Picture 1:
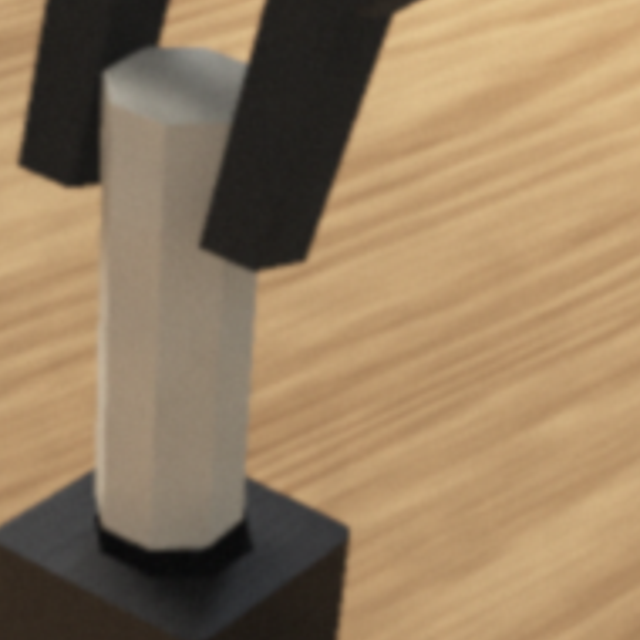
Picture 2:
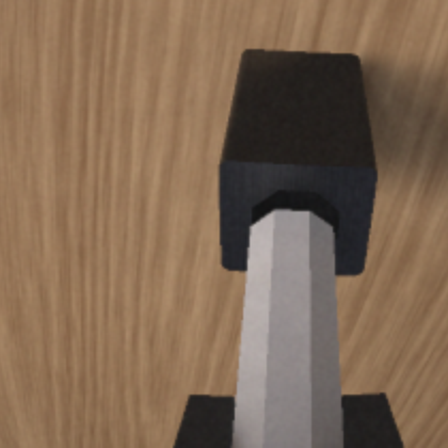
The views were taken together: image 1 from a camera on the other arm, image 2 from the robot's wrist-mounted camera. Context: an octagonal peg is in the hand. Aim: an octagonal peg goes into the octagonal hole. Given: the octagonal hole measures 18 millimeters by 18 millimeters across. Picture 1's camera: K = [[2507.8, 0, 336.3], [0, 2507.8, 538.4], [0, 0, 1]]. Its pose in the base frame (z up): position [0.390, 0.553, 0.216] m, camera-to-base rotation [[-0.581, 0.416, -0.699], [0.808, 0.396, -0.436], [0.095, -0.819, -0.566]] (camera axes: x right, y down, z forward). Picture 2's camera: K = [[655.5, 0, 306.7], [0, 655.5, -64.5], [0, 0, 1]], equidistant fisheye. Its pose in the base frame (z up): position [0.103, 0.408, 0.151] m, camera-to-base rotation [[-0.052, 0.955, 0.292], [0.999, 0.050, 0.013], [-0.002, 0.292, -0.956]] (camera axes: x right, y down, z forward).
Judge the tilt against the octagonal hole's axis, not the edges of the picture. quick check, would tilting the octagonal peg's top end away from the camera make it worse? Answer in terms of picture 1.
no
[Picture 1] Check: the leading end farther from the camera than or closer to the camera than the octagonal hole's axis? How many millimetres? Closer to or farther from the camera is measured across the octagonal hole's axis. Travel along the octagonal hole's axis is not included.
0 mm
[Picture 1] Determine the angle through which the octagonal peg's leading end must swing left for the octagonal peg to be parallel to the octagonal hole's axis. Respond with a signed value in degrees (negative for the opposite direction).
1
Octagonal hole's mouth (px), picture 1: (173, 532)
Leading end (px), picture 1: (168, 508)
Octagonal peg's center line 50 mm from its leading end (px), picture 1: (183, 123)
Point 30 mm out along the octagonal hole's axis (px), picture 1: (189, 308)
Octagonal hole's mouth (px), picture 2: (295, 223)
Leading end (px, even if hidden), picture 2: (292, 236)
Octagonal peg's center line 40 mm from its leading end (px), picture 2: (288, 407)
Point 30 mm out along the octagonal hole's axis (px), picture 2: (292, 336)
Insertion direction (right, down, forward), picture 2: [0.00, -0.29, 0.96]
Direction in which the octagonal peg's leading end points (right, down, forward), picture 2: [0.00, -0.34, 0.94]
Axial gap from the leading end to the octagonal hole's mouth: 3 mm
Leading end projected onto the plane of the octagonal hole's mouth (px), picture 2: (292, 225)
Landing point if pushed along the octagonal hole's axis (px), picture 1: (167, 532)
